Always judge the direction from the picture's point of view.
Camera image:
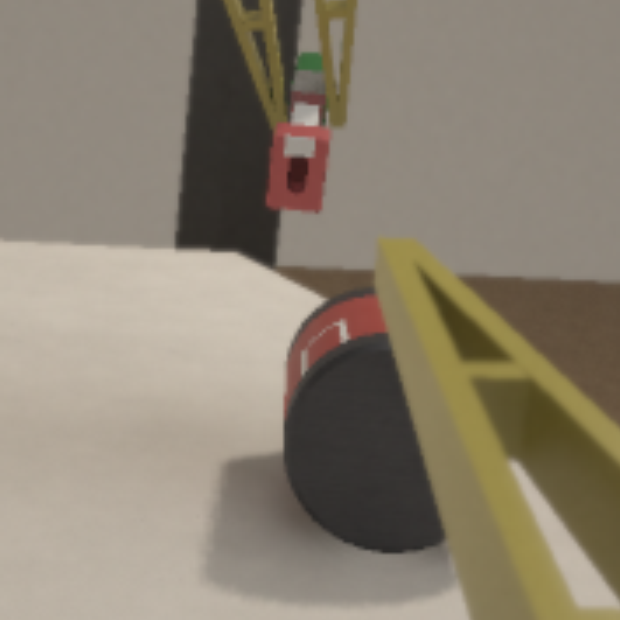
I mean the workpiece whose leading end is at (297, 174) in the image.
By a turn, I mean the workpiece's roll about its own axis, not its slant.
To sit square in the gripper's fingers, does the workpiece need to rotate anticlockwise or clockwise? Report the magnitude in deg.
anticlockwise, 13 degrees

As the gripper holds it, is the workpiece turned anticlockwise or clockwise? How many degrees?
clockwise, 13 degrees

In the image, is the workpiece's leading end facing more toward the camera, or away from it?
toward
